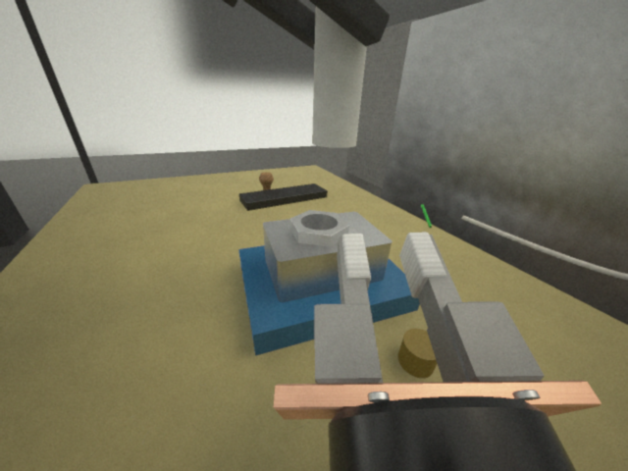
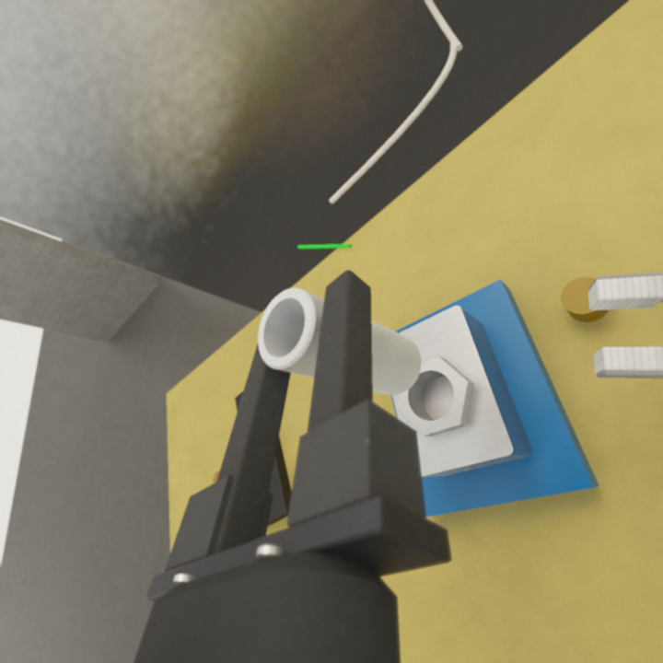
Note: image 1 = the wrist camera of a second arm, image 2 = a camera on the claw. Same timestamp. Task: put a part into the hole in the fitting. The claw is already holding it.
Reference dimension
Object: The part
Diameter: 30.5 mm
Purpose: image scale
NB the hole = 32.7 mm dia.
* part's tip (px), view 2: (394,364)

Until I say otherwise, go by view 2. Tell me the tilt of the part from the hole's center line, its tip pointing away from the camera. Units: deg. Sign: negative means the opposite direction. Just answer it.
0

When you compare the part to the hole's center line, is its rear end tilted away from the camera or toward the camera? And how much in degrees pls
0°
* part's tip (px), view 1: (333,144)

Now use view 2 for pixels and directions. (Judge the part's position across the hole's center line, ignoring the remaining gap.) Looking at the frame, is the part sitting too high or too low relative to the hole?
Too high

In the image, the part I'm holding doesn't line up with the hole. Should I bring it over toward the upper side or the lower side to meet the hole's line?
lower
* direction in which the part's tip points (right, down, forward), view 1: [-0.03, 0.88, 0.48]
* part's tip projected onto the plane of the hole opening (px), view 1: (327,229)
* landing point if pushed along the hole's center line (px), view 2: (450,384)
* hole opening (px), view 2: (429,395)

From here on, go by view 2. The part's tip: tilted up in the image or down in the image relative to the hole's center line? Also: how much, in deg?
0°

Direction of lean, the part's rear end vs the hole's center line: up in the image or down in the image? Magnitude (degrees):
0°
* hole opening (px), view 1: (319,221)

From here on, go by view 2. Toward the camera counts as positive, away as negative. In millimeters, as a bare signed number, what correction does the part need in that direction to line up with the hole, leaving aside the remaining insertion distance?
-11.8

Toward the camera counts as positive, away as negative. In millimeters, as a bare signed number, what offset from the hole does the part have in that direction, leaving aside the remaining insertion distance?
11.8
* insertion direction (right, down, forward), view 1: [-0.04, 0.87, 0.49]
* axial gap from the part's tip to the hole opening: 67.2 mm
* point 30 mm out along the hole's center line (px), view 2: (406,388)
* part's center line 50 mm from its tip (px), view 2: (327,342)
